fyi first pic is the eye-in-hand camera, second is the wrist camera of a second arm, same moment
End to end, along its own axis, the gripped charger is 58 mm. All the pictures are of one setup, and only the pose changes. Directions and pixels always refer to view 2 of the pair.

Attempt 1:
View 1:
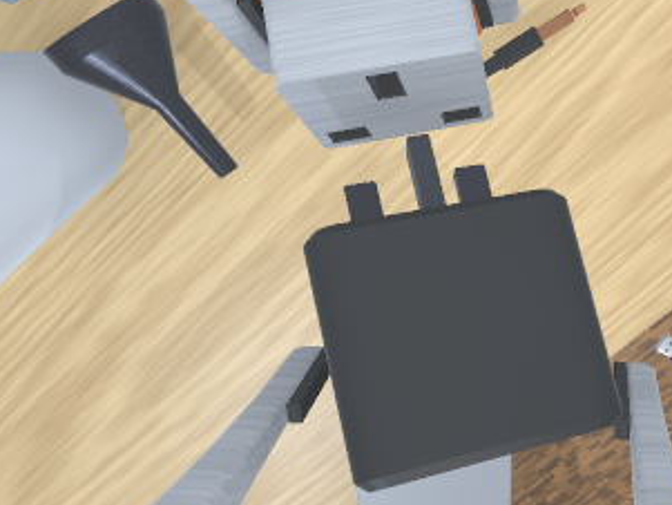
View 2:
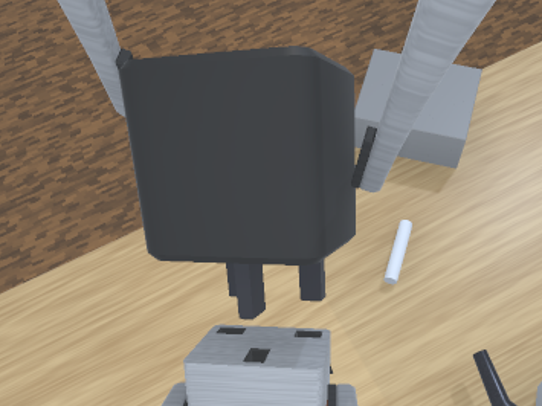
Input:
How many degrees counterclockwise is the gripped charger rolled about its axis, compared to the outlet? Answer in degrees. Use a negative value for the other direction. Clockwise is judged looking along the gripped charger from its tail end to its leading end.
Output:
-12
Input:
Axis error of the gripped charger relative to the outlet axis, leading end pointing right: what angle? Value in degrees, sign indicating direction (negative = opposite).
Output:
3
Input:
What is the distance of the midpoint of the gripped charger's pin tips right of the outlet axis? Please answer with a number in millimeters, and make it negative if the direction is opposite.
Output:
1
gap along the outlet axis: 8 mm

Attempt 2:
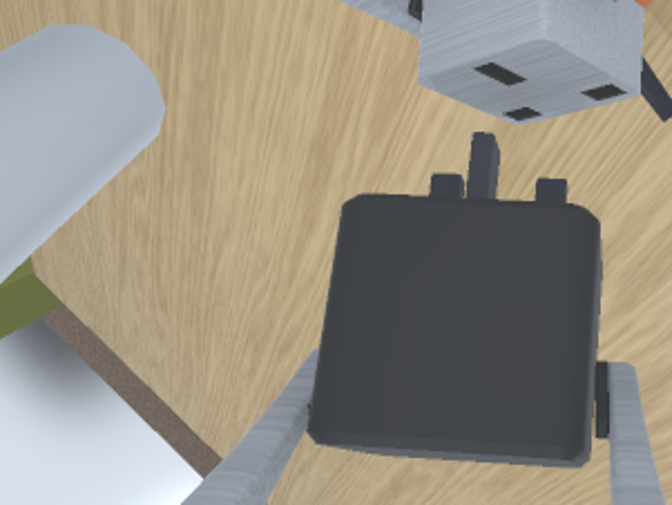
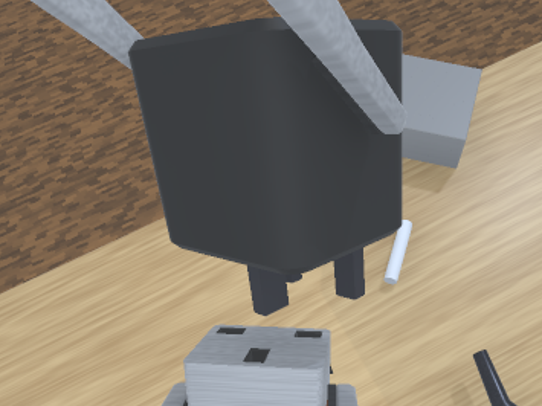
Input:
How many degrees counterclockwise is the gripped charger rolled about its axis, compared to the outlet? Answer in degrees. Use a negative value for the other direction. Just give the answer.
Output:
-37
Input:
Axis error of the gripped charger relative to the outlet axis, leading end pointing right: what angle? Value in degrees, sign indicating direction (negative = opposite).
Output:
6
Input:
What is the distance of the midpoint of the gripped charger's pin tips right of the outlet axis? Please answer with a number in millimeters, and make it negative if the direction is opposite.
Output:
8
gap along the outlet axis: 13 mm

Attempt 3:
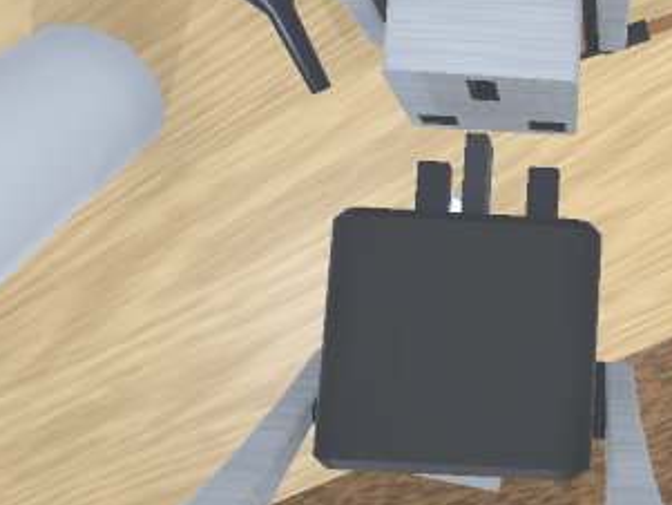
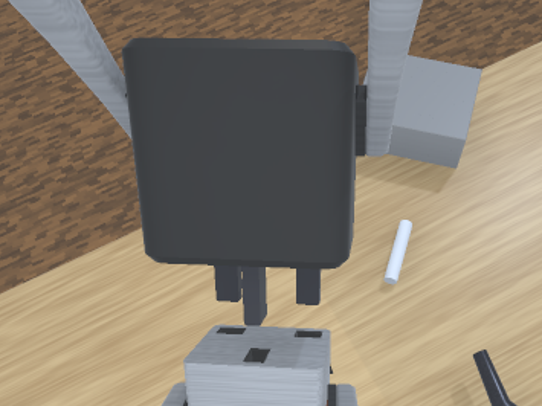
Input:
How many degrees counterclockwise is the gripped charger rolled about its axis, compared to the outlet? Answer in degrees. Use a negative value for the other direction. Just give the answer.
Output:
0
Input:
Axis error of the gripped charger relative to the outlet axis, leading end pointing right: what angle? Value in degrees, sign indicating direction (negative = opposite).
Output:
0
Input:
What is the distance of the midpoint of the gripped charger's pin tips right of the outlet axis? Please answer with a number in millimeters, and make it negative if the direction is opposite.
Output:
0
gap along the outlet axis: 9 mm

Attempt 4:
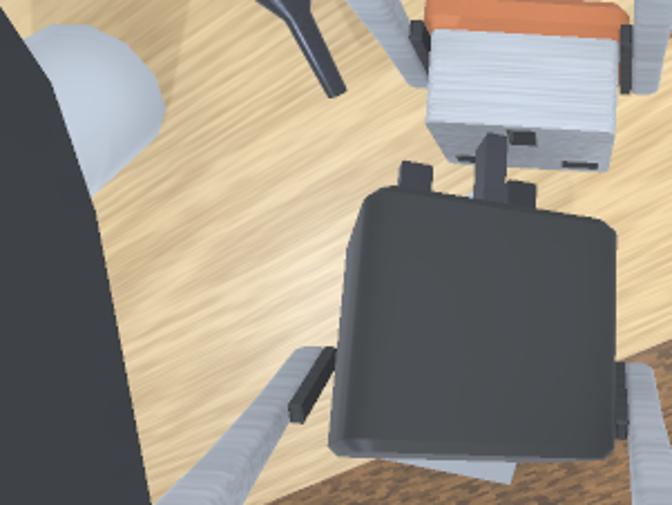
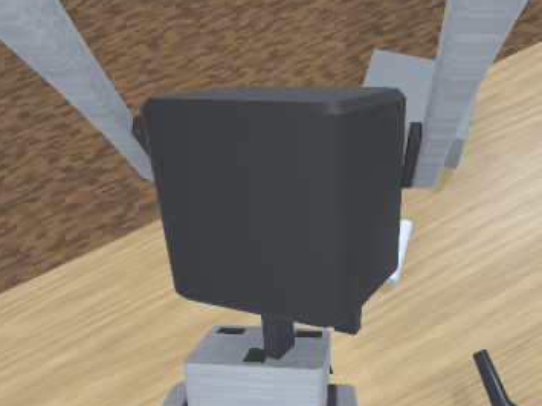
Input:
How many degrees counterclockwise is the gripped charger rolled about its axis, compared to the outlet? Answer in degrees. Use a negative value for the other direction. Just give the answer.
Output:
-21
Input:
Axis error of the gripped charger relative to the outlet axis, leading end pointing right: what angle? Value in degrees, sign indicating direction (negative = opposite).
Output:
3
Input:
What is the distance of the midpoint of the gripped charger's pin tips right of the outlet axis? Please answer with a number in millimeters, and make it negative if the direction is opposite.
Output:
8
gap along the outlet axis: 2 mm
